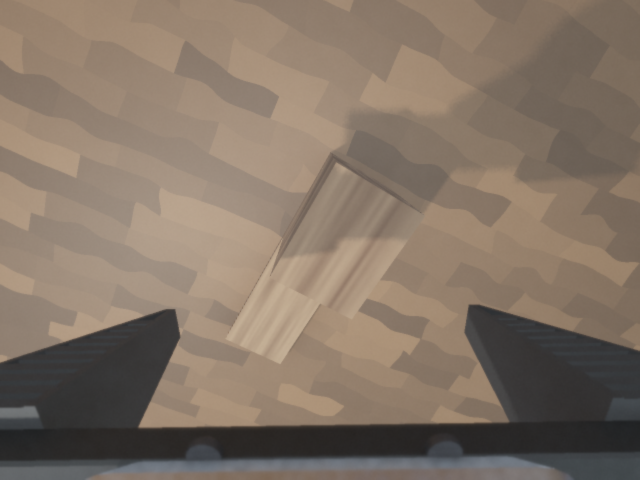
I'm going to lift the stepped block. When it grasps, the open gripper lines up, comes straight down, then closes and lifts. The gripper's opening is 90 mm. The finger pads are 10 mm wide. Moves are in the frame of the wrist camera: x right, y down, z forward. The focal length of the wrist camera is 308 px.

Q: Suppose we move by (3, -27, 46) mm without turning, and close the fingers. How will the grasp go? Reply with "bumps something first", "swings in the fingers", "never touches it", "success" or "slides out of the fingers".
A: success
